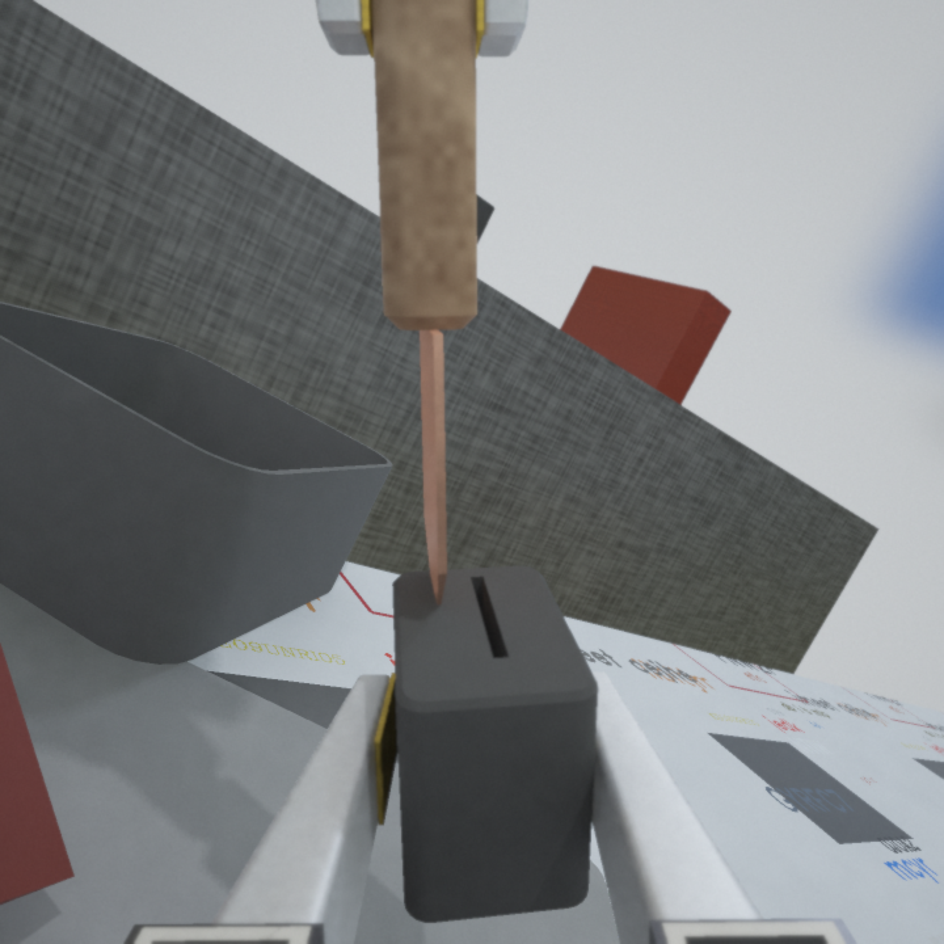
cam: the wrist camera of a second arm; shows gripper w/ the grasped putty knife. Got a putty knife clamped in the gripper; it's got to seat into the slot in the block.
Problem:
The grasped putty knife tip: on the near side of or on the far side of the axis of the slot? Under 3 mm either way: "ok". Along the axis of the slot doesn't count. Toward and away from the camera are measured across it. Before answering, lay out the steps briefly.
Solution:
Tip at [435, 588], slot at [487, 612]
Gap along the axis ≈ 0.2 mm
Pushed straight in, it lands at [435, 589]
Its miss has a component of 24.3 px to the far side
Scale that way ≈ 2.85 px/mm
Offset = 24.3 / 2.85 = 8.5 mm
Answer: Far side
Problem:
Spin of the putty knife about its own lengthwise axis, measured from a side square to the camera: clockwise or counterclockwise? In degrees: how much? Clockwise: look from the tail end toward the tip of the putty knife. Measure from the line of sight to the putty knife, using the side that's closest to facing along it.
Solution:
Counterclockwise, 5 degrees
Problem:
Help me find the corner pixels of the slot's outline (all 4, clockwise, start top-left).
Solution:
[470, 577], [483, 576], [509, 657], [493, 658]
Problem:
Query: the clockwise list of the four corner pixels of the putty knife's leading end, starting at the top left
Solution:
[430, 572], [433, 572], [441, 604], [437, 605]
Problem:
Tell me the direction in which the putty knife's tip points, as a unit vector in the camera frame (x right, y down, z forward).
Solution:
[0.01, 0.96, 0.27]
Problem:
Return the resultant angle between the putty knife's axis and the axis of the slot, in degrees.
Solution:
0 degrees
